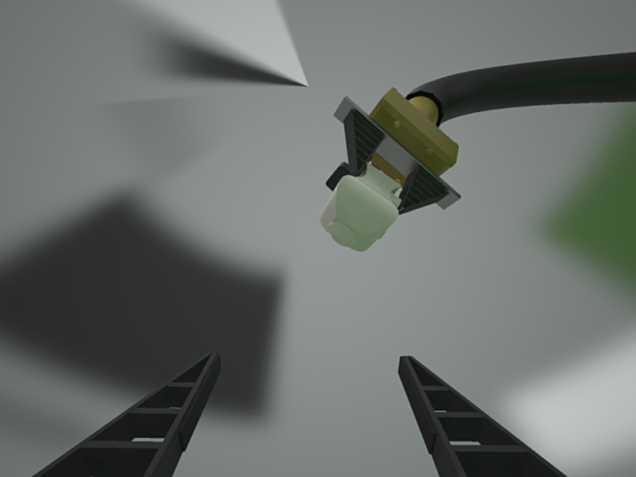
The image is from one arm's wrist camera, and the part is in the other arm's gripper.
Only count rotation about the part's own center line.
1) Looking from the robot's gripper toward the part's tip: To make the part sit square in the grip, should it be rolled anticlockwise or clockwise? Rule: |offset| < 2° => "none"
anticlockwise
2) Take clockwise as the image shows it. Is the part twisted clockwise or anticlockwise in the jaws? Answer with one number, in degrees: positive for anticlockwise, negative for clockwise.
+8
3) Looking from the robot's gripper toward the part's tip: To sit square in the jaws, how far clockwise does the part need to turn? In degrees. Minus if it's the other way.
-8
